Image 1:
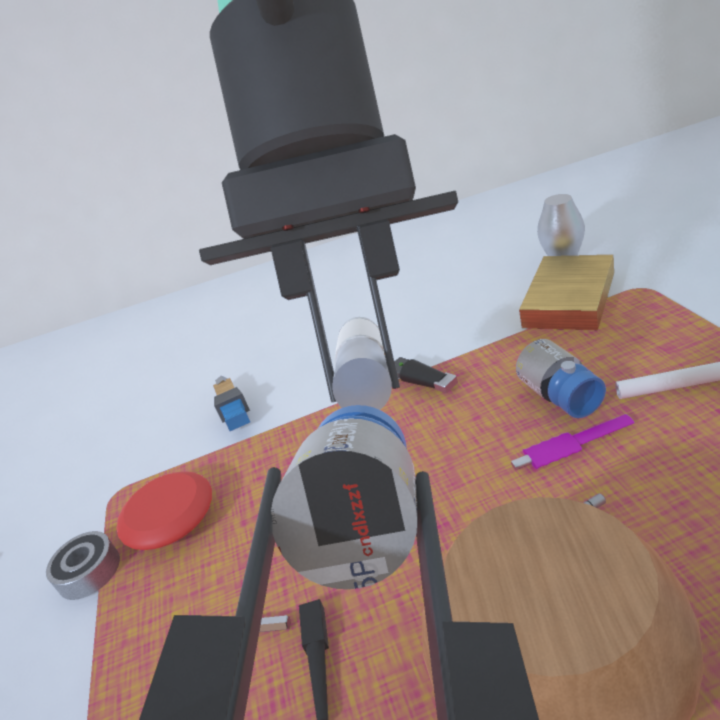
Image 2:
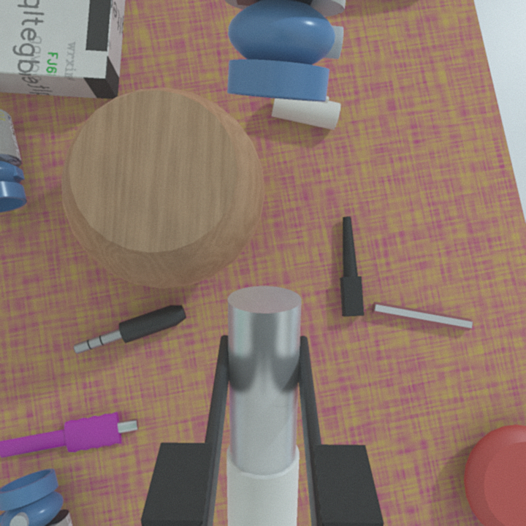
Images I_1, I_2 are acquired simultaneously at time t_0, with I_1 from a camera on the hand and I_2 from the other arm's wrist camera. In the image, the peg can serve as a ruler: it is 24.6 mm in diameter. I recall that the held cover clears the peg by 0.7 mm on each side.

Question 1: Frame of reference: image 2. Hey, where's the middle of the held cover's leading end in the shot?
x=276, y=97

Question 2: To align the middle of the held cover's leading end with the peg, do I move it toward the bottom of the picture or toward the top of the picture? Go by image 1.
Up

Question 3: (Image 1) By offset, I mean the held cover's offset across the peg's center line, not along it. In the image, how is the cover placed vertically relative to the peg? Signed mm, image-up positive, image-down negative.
-6.9 mm

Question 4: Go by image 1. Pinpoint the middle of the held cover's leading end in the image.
x=359, y=451

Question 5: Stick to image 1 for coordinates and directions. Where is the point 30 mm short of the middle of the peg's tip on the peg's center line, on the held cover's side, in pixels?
x=362, y=404

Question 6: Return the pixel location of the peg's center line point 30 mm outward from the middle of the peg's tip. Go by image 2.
x=265, y=209

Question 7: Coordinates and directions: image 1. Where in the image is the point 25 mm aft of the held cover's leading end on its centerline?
x=353, y=478

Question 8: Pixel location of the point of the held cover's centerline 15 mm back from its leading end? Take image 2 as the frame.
x=281, y=44

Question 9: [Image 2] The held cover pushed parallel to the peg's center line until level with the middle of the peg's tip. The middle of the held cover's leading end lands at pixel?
x=273, y=291

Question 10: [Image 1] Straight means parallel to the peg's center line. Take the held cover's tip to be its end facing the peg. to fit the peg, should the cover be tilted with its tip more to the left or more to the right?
left

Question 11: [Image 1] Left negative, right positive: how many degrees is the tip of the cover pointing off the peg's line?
4°

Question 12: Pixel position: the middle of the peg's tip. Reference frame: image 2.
x=264, y=298

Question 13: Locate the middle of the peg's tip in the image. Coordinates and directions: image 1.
x=362, y=387

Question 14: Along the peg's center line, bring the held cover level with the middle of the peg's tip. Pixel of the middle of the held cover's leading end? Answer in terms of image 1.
x=358, y=403

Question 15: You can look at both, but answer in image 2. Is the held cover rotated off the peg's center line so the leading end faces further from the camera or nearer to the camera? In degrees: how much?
1° further
